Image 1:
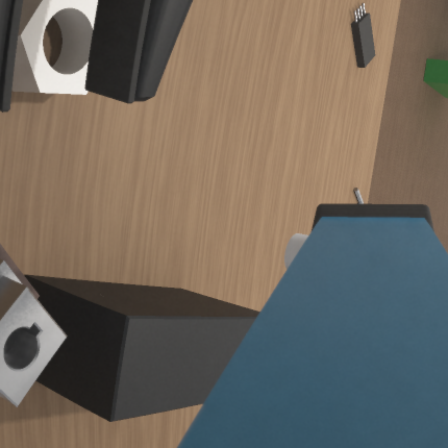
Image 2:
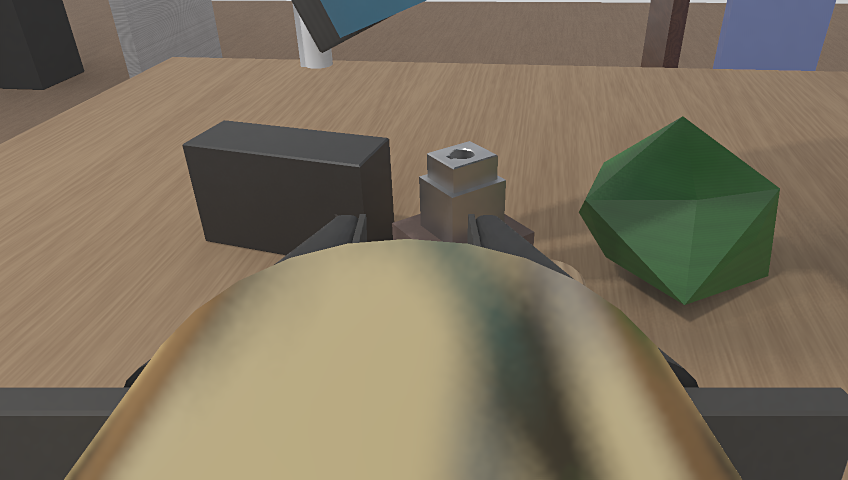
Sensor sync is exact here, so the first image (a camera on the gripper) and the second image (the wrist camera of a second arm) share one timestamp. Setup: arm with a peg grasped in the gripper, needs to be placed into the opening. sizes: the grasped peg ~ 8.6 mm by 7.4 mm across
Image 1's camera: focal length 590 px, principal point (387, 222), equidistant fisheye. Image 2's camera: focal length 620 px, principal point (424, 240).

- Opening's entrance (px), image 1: (22, 349)
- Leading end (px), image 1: (294, 252)
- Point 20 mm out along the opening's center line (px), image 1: (94, 387)
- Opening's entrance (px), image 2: (462, 153)
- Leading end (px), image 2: (319, 64)
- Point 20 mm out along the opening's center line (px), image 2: (462, 91)
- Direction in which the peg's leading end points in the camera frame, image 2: [0.03, 0.86, 0.52]
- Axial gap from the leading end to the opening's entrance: 33 mm
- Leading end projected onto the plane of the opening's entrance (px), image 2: (332, 177)
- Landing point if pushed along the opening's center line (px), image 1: (162, 221)

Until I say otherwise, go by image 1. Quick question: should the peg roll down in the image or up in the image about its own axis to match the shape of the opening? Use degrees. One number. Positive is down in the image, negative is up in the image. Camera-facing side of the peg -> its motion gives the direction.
22

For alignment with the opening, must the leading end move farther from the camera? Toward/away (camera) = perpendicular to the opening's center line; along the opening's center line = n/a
No

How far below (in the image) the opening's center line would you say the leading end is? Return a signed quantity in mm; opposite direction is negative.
-33

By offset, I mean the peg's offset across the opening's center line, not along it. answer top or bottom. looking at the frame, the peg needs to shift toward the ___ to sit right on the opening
bottom
